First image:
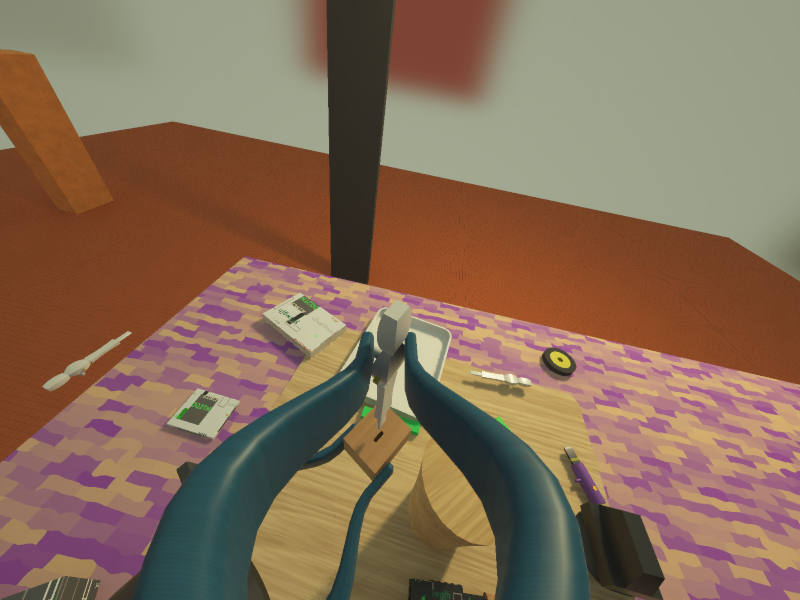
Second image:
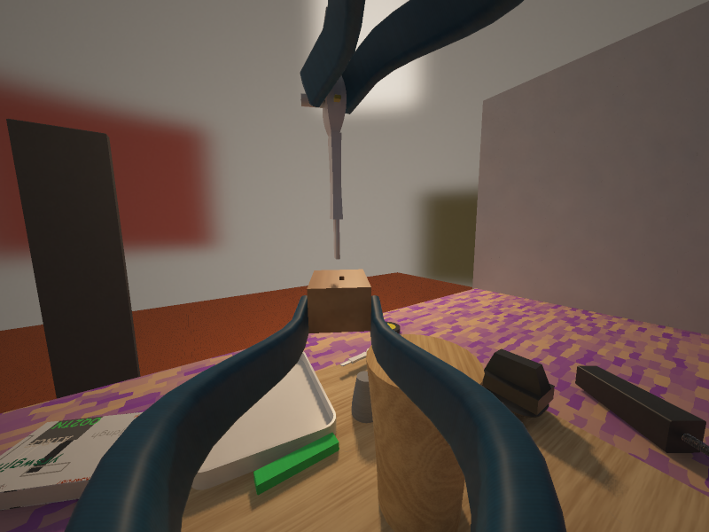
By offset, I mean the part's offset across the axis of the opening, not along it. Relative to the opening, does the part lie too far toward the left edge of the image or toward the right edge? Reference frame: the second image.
It lies too far toward the left edge.
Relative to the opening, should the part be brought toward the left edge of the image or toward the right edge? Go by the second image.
It should be brought toward the right edge.
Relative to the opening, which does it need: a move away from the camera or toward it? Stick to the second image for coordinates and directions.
toward
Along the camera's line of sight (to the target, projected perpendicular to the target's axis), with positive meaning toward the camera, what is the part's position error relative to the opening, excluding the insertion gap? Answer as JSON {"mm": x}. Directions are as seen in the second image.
{"mm": -3.1}
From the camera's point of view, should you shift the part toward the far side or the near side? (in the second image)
The near side
